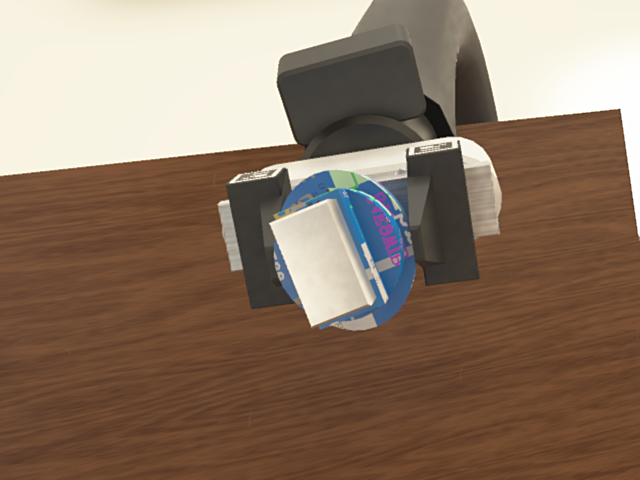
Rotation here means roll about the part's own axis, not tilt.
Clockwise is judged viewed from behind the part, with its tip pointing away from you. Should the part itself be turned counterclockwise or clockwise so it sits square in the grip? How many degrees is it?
counterclockwise, 14°
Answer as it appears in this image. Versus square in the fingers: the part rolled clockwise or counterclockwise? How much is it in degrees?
counterclockwise, 14°
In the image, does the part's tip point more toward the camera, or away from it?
toward
